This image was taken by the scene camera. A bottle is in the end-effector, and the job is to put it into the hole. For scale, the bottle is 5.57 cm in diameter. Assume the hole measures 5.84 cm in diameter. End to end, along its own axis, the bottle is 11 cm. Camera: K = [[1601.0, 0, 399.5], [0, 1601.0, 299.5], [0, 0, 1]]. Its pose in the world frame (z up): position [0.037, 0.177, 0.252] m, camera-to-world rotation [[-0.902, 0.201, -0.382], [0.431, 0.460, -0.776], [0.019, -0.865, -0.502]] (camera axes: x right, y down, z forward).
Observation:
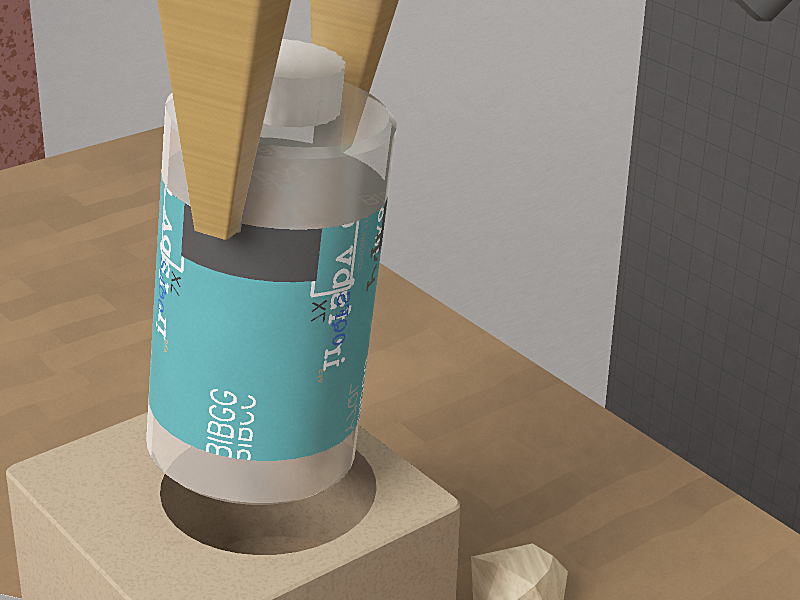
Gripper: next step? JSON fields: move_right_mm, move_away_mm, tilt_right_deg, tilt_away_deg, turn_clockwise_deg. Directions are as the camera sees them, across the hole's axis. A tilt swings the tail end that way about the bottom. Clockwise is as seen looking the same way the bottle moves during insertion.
{"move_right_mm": 4.5, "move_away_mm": -2.4, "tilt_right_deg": -6, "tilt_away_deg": -2, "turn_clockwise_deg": 0}
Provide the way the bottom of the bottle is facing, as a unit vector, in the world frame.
[0.11, 0.00, -0.99]
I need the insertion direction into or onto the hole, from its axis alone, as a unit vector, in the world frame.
[0.00, 0.00, -1.00]
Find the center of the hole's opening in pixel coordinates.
(268, 486)
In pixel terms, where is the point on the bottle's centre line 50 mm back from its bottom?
(266, 283)
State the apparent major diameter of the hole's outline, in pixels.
216 px
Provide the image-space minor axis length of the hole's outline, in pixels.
129 px
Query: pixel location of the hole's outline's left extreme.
(160, 490)
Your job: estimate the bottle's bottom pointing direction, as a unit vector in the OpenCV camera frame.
[-0.12, 0.88, 0.45]
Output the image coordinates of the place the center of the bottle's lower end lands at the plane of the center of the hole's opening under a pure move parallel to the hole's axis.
(252, 481)
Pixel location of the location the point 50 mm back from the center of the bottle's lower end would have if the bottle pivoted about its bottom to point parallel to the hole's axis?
(245, 287)
